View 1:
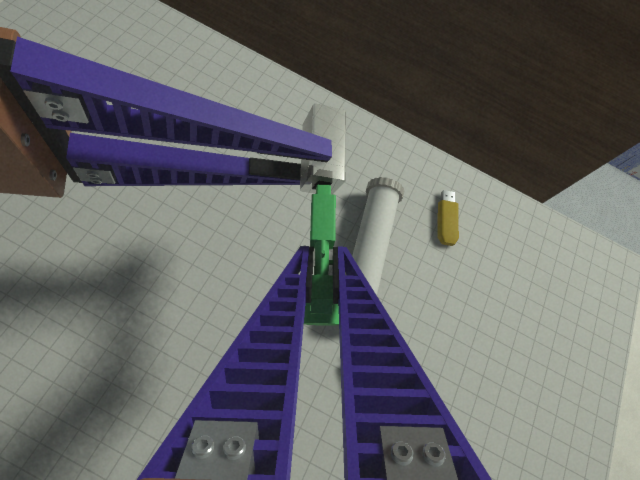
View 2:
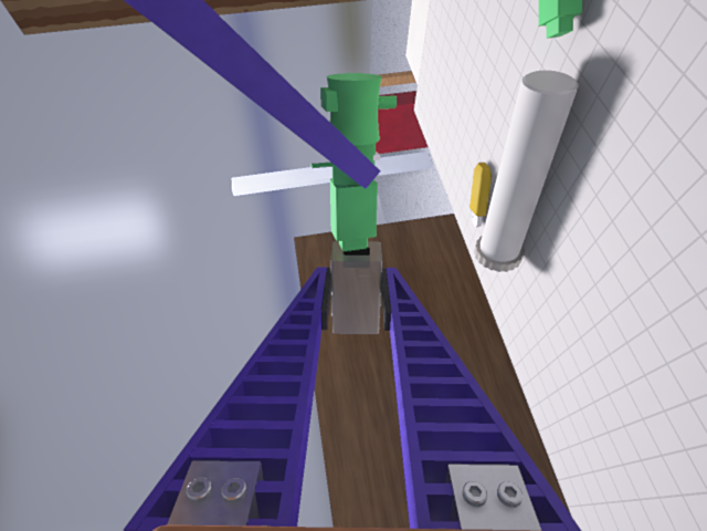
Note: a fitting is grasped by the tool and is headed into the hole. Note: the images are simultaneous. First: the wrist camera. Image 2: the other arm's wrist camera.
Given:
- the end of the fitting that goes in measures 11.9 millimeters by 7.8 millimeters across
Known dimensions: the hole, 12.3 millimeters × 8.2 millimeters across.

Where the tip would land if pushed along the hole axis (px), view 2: [353, 250]
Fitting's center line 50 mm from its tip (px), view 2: [353, 134]
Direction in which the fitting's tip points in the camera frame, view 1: [0.02, -0.97, 0.25]
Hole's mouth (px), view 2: [356, 251]
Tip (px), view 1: [323, 189]
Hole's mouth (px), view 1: [321, 186]
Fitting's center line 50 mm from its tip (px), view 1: [321, 281]
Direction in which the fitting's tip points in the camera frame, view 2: [-0.01, 0.85, 0.53]

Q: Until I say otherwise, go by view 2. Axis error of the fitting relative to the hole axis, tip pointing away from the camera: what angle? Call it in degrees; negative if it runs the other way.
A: 0
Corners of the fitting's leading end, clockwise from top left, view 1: [316, 184], [330, 185], [329, 193], [316, 193]
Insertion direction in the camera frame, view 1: [0.02, -0.97, 0.25]
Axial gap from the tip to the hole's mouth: 0.002 m

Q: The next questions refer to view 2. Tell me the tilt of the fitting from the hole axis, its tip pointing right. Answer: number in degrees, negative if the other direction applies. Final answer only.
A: 0
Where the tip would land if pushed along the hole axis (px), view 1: [323, 184]

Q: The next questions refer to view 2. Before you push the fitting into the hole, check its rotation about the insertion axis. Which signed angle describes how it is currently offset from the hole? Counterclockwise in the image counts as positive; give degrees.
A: +16°

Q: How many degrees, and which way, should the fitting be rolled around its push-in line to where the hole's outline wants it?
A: 16° clockwise.
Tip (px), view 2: [353, 245]
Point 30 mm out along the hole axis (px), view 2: [357, 188]
